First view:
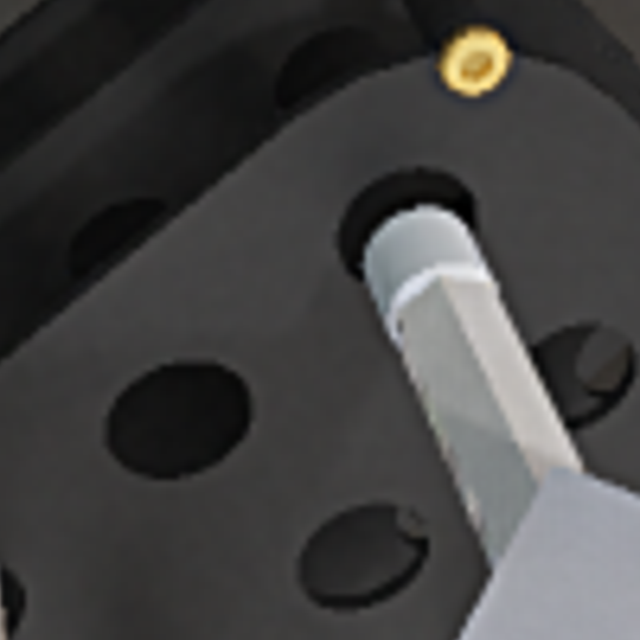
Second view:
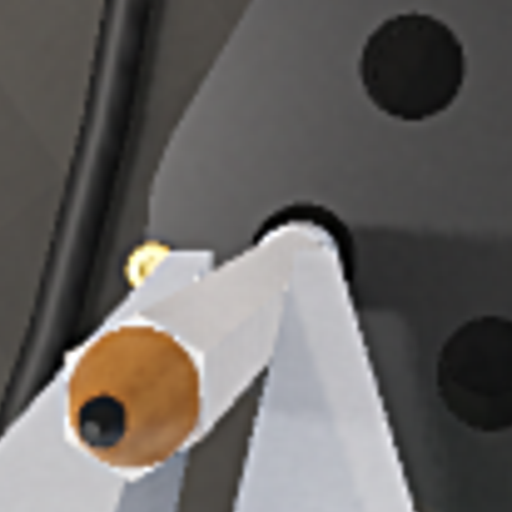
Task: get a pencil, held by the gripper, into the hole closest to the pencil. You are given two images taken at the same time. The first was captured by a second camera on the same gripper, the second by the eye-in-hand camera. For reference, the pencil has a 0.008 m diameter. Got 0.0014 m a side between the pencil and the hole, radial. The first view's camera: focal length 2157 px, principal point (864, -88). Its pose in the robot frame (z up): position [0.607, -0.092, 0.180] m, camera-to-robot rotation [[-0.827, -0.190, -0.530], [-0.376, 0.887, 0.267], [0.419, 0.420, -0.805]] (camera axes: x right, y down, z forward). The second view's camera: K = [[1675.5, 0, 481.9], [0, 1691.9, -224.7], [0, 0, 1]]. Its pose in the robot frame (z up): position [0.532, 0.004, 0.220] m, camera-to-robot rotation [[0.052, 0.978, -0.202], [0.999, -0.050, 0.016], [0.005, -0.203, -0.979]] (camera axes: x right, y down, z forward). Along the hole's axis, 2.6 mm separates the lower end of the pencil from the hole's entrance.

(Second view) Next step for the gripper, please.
It's lined up and straight, so guide it straight in.
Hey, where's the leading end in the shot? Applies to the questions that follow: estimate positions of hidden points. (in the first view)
(413, 247)
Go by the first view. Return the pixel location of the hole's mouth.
(408, 229)
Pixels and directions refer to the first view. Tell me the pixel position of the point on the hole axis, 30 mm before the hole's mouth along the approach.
(523, 478)
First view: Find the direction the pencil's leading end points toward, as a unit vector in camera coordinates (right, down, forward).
[-0.42, -0.42, 0.80]
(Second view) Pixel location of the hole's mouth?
(303, 258)
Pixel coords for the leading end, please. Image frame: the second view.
(300, 263)
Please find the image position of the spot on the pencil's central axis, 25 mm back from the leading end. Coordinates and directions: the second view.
(271, 287)
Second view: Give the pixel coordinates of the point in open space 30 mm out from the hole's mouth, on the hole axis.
(267, 286)
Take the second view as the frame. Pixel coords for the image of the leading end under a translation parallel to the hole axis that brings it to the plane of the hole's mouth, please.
(303, 261)
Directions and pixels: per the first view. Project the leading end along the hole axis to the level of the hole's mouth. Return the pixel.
(405, 229)
